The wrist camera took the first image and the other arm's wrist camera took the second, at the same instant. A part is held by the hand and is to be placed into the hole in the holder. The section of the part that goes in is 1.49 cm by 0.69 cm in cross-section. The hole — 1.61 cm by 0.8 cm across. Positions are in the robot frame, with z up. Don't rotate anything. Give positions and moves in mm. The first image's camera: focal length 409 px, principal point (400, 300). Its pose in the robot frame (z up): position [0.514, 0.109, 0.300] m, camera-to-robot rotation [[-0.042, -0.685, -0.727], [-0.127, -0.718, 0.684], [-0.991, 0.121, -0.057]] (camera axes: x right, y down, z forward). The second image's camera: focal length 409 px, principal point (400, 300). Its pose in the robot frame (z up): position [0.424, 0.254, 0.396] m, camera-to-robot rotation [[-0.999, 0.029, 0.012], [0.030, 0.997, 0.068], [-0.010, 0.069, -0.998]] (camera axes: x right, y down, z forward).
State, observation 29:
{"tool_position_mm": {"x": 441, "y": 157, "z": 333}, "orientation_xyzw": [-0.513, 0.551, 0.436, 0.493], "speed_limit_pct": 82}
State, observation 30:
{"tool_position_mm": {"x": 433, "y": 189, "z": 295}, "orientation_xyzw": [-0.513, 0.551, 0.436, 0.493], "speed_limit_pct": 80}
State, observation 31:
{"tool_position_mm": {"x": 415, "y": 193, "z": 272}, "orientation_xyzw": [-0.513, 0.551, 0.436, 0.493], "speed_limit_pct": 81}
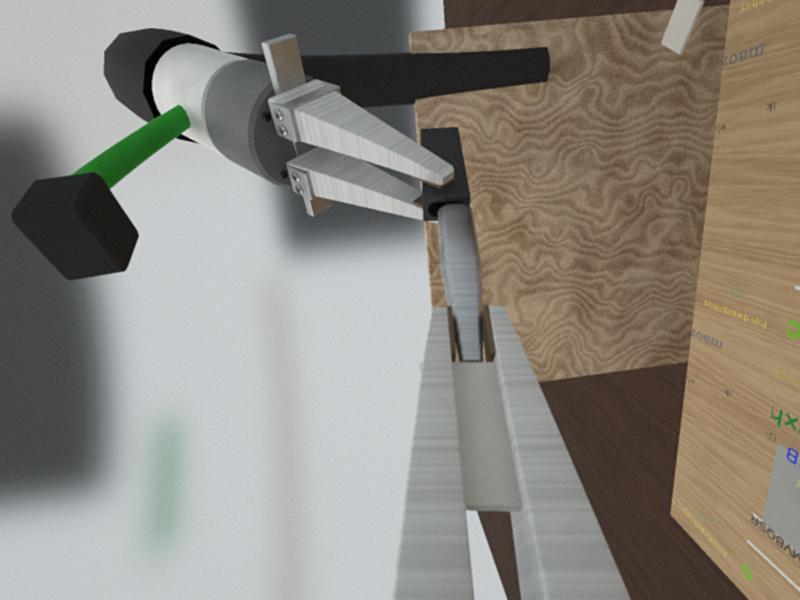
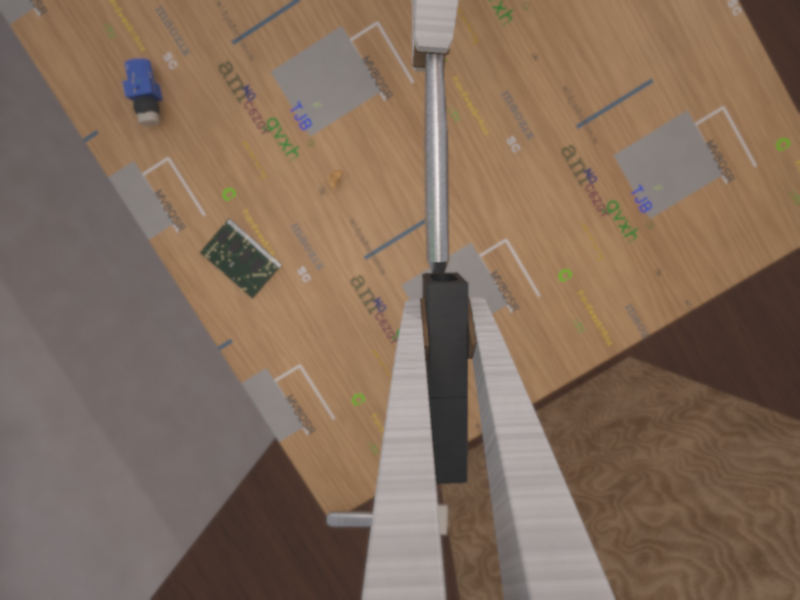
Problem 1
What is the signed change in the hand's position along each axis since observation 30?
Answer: {"x": -18, "y": 4, "z": -23}
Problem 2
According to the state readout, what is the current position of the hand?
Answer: {"x": 415, "y": 193, "z": 272}
